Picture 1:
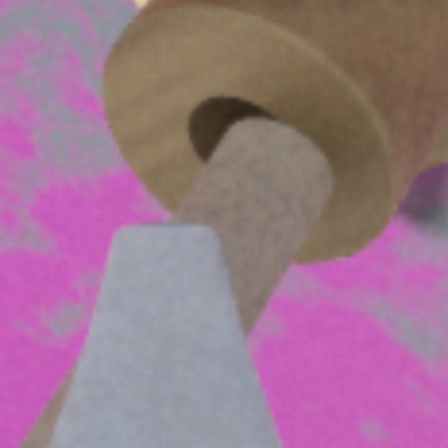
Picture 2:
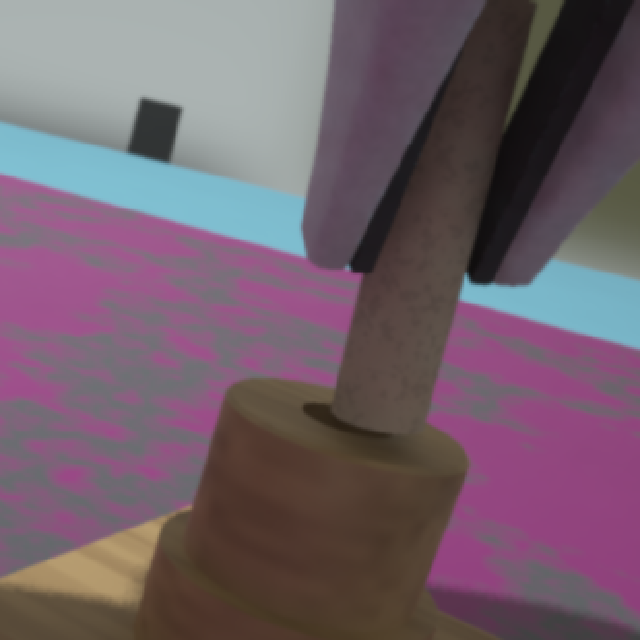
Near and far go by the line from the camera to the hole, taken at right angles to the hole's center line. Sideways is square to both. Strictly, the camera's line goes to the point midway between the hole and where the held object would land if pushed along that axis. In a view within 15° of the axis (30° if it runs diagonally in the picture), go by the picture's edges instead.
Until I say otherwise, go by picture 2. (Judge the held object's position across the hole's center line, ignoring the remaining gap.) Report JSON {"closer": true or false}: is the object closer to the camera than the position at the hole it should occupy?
{"closer": true}
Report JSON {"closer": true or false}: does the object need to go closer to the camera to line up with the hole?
{"closer": false}
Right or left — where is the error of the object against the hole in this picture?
Right
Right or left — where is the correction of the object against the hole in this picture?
Left
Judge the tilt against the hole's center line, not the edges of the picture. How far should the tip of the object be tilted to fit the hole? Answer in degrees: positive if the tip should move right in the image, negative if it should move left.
-4°
